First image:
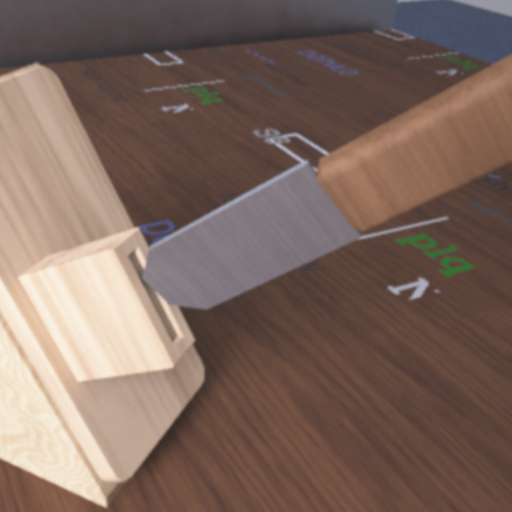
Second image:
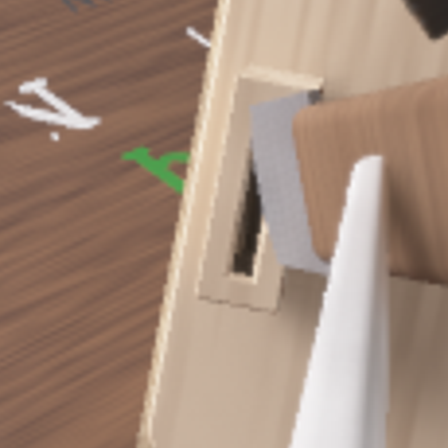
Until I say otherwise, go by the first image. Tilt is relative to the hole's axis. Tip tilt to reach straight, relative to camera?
8° away from the camera.

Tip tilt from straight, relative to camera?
8° toward the camera.

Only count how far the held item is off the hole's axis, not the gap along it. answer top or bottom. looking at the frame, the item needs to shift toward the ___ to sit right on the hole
bottom

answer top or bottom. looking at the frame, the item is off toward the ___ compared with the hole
top

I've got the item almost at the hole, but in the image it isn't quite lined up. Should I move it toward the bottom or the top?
bottom

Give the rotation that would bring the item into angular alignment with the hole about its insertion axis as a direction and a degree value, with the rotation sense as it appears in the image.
clockwise 21 deg

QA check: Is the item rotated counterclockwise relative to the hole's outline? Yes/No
Yes

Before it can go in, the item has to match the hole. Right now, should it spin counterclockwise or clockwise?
clockwise

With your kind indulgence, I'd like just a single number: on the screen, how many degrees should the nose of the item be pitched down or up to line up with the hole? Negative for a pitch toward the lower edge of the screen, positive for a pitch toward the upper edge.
+12°

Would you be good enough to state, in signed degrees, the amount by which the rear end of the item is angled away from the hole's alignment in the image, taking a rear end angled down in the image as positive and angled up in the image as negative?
-12°

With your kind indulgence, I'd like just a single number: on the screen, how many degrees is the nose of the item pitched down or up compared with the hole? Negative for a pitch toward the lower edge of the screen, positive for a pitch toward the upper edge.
-12°
